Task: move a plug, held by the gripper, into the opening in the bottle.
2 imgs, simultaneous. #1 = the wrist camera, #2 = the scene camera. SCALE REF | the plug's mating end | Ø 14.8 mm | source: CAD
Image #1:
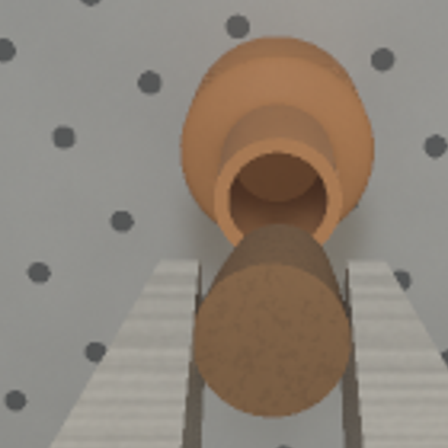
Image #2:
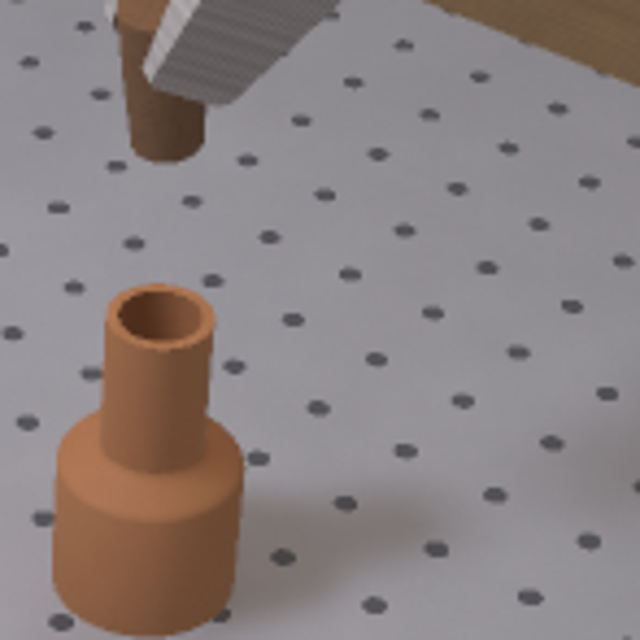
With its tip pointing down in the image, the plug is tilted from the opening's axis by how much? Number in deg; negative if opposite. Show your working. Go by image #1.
Tip at [279, 275]
20 mm back along its center line: [274, 318]
If it were straight, that would be at [279, 336]
The difference has a component of 17.4 px up in the image
At about 8.84 px/mm, that's 17.4 / 8.84 = 2.0 mm
Its tail end leans asin(2.0 / 20) = 6° that way, so its tip points down in the image
=> 6
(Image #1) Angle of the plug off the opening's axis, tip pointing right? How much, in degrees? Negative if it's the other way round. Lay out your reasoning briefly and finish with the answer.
Tip at [279, 275]
20 mm back along its center line: [274, 318]
If it were straight, that would be at [279, 336]
The difference has a component of 5.6 px left
At about 9.41 px/mm, that's 5.6 / 9.41 = 0.6 mm
Its tail end leans asin(0.6 / 20) = 2° that way, so its tip points right
=> 2
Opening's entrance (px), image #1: [277, 201]
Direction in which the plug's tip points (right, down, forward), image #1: [0.02, -0.15, 0.99]
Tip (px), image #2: [167, 140]
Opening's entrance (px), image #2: [160, 316]
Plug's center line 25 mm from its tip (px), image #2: [163, 23]
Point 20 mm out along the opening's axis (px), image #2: [166, 227]
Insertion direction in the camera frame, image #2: [0.01, 0.75, 0.66]
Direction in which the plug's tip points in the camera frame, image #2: [0.10, 0.71, 0.70]
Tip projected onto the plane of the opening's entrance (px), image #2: [155, 317]
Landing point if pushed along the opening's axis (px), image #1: [277, 195]
